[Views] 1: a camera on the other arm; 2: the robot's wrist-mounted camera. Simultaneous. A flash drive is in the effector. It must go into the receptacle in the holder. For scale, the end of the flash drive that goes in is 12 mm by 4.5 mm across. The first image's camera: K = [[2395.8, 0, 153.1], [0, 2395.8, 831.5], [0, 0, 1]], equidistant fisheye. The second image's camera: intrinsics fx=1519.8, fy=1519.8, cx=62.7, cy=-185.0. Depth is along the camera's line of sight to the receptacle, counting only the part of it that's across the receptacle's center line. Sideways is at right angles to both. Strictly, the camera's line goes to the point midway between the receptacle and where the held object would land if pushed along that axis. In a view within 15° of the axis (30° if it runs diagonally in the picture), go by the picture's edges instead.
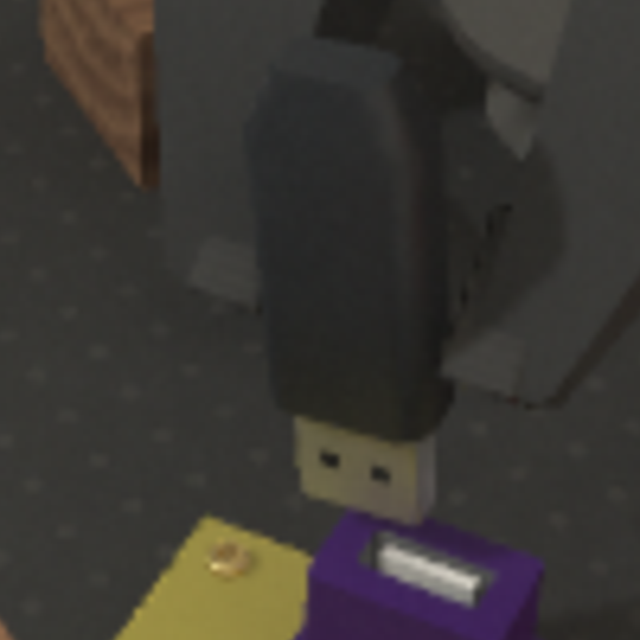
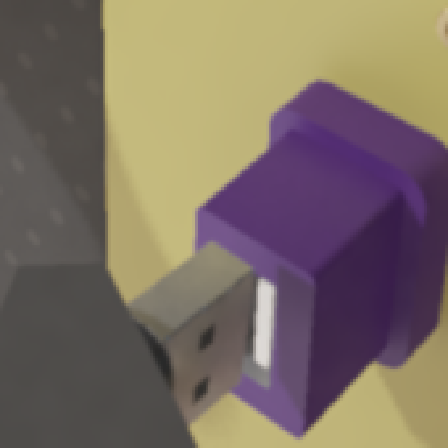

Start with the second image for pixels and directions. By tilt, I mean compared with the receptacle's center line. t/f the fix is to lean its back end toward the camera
false
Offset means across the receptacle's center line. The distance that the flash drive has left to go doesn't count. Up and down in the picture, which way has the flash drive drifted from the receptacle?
Up
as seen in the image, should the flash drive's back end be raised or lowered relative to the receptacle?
it should be lowered.
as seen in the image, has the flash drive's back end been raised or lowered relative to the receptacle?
it's been raised.
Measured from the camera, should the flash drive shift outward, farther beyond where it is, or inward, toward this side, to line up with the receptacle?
Outward
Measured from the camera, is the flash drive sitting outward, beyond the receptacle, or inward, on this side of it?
Inward
